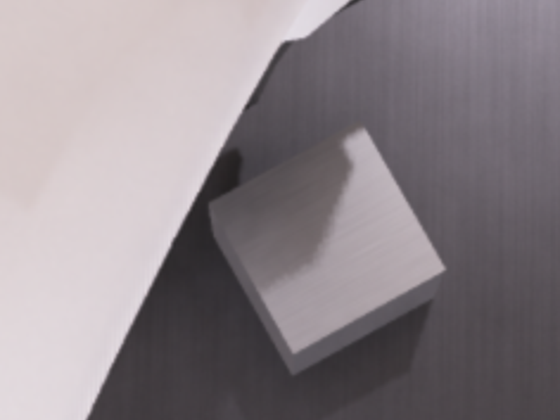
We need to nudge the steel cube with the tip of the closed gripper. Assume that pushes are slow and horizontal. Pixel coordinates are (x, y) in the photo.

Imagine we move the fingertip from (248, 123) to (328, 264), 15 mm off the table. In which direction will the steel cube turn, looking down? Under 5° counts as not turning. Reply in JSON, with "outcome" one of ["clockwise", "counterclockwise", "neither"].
{"outcome": "neither"}
